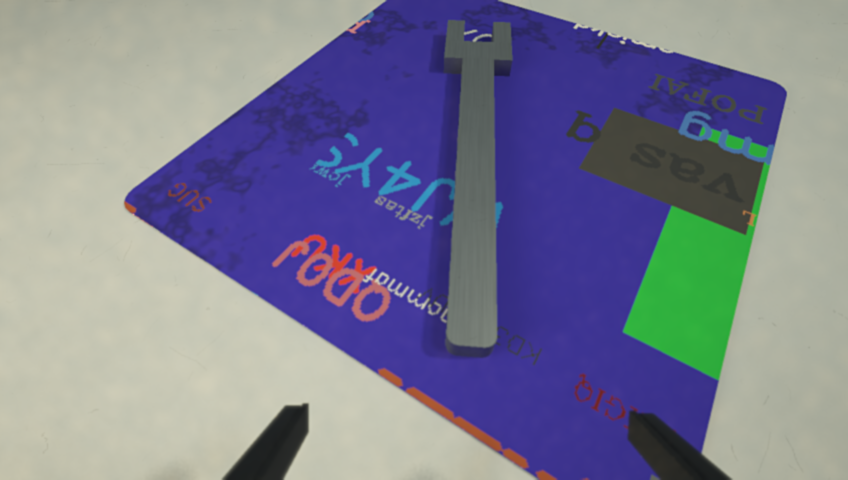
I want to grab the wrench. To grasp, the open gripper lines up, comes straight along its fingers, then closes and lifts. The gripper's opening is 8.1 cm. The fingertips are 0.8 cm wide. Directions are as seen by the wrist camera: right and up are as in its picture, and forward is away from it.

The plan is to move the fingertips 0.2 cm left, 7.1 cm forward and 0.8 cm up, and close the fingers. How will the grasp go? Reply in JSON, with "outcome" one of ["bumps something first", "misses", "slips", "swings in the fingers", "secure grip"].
{"outcome": "swings in the fingers"}
